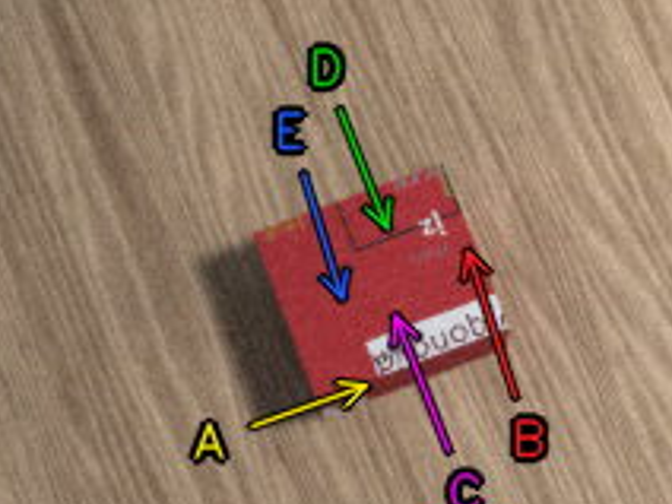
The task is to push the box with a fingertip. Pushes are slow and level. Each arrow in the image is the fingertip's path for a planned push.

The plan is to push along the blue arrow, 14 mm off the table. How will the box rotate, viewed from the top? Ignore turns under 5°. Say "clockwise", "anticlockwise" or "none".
anticlockwise
